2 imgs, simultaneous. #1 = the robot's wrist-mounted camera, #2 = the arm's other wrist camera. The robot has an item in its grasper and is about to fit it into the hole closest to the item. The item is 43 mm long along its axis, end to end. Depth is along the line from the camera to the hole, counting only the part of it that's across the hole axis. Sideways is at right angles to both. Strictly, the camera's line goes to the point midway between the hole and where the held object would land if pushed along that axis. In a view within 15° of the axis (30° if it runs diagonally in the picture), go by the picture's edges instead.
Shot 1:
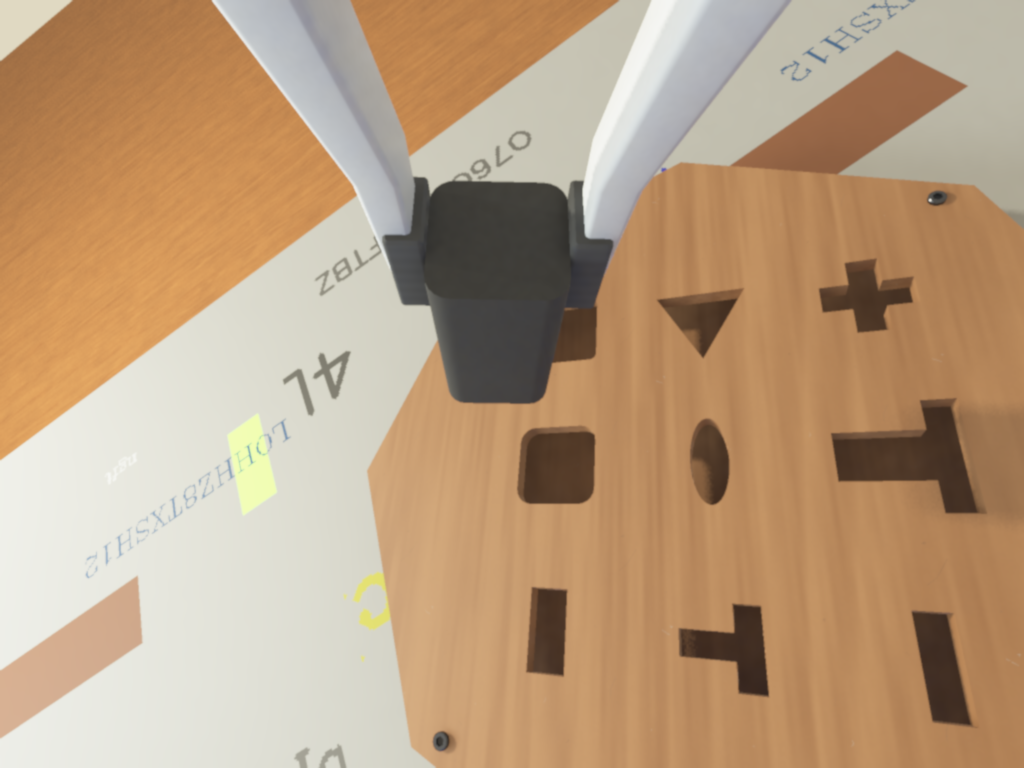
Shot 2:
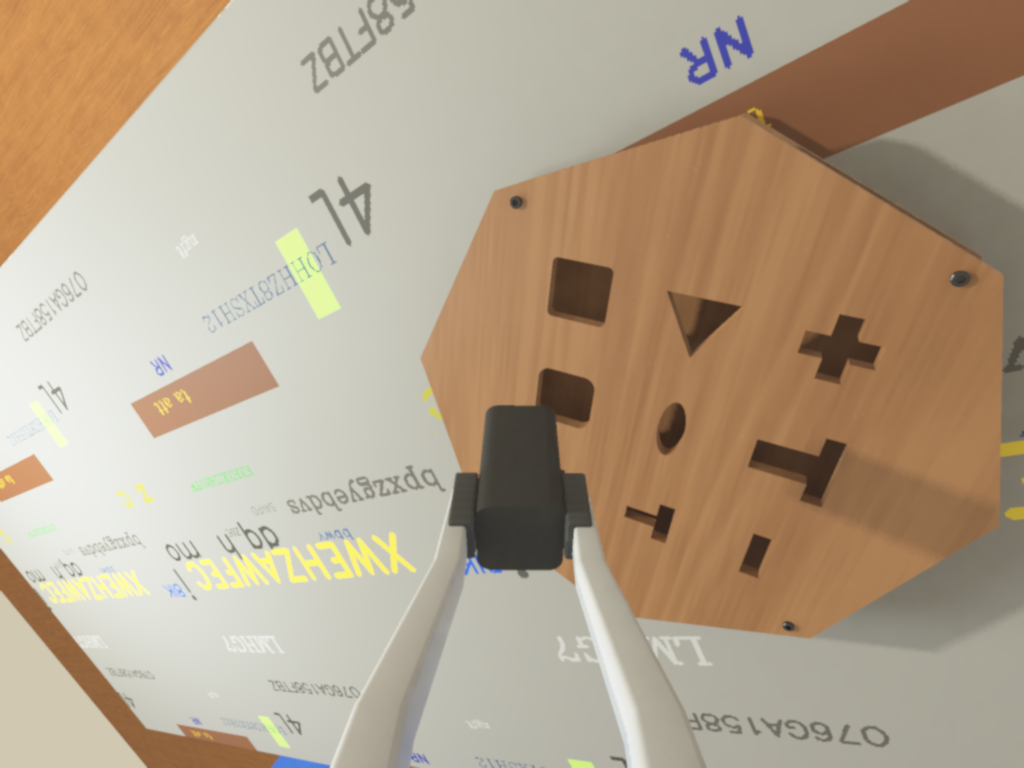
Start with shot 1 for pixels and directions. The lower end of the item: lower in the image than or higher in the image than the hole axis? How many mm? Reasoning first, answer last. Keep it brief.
Tip at [498, 358], hole at [555, 464]
Gap along the axis ≈ 45.5 mm
Pushed straight in, it lands at [559, 427]
Its miss has a component of 36.4 px up in the image
Scale that way ≈ 3.32 px/mm
Offset = 36.4 / 3.32 = 11.0 mm
So: 11.0 mm higher
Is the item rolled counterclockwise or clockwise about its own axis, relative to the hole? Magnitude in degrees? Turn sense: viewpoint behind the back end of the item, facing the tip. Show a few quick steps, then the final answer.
Across its tip, its midline runs from [449, 357] to [546, 359]
Matched to the hole, that would run from [450, 354] to [545, 362]
So it's rolled about 4° counterclockwise
So: 4 degrees counterclockwise
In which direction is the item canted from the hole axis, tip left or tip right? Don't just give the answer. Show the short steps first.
Tip at [498, 358]
30 mm back along its center line: [498, 285]
If it were straight, that would be at [430, 283]
The difference has a component of 63.2 px right
At about 5.33 px/mm, that's 63.2 / 5.33 = 11.9 mm
Its back end leans asin(11.9 / 30) = 23° that way, so its tip points left
So: Left
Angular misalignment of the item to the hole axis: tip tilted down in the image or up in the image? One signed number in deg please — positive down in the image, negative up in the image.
-3
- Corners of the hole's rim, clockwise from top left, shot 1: [521, 428], [595, 424], [593, 504], [515, 503]
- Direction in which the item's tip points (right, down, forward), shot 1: [-0.02, 0.38, 0.93]
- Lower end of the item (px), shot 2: [520, 434]
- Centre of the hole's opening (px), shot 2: [563, 398]
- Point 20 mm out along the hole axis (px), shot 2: [545, 423]
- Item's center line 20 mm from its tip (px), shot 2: [520, 477]
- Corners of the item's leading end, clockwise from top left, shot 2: [484, 405], [556, 405], [553, 461], [486, 461]
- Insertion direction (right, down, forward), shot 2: [0.41, -0.42, 0.81]
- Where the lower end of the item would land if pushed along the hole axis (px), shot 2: [568, 373]
